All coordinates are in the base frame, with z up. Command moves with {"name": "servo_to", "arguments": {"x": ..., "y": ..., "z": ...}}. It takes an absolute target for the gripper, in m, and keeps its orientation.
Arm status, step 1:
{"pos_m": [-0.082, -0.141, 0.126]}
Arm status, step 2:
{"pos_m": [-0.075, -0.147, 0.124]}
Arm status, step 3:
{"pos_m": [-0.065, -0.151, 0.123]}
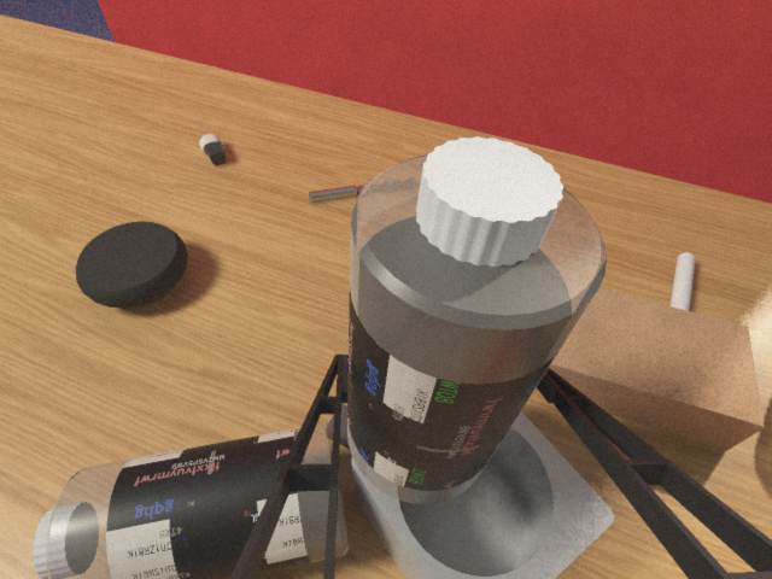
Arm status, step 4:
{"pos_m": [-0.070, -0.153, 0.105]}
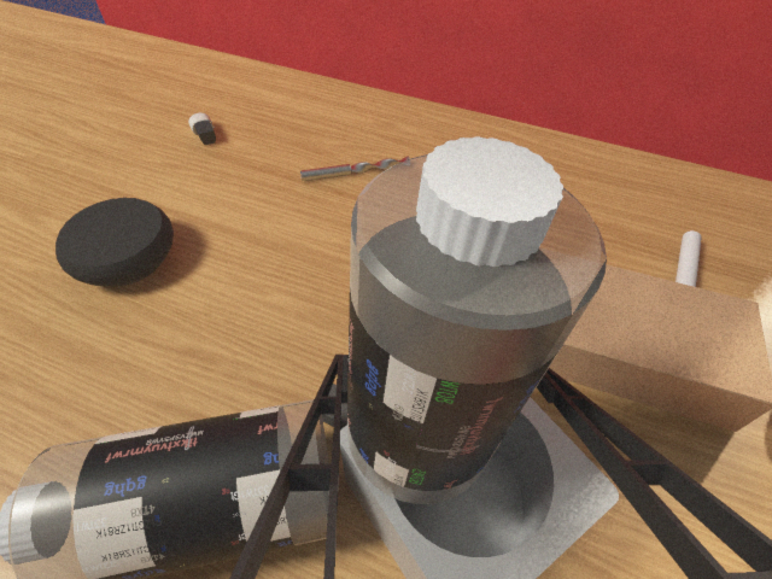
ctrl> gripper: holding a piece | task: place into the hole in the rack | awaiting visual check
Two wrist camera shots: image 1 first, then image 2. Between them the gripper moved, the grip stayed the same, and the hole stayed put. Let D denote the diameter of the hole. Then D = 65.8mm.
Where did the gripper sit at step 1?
[-0.082, -0.141, 0.126]
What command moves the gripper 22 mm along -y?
{"name": "servo_to", "arguments": {"x": -0.070, "y": -0.175, "z": 0.105}}
